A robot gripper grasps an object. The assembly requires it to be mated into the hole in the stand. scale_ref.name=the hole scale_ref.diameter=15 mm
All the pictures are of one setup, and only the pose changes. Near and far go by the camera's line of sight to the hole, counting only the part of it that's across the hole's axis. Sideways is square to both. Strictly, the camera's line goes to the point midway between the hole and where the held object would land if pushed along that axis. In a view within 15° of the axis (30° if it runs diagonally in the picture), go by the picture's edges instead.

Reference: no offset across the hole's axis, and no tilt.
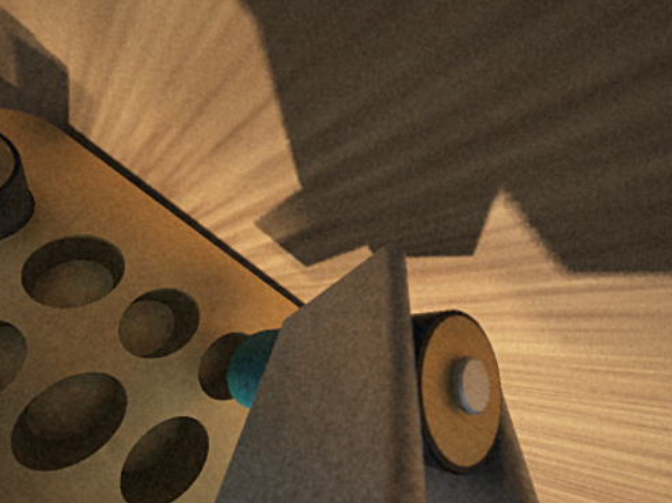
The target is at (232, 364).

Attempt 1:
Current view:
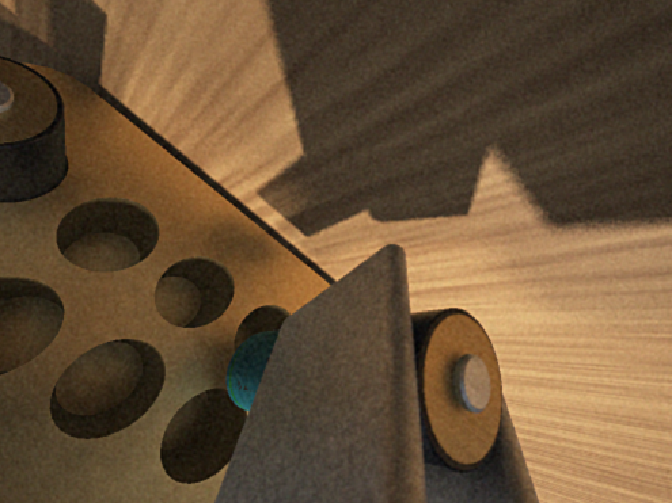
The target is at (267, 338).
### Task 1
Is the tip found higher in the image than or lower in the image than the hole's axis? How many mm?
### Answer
6.1 mm lower
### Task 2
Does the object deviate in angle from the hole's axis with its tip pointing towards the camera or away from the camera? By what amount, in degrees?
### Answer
0.4° towards
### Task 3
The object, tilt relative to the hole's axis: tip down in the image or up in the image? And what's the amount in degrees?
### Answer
0.6° down
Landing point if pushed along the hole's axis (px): (248, 367)

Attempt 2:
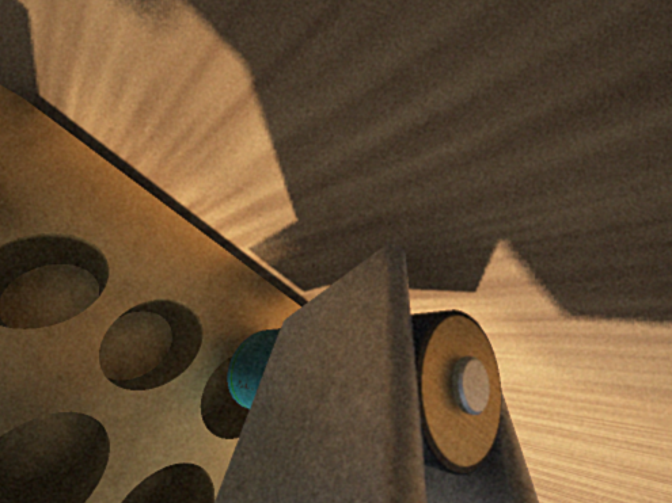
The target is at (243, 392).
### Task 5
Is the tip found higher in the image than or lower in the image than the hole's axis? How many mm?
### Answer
4.9 mm higher
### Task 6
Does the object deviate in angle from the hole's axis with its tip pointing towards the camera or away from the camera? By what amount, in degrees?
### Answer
0.0°
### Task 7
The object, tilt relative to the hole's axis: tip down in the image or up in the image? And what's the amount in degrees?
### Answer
0.0°
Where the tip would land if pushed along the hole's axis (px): (259, 366)
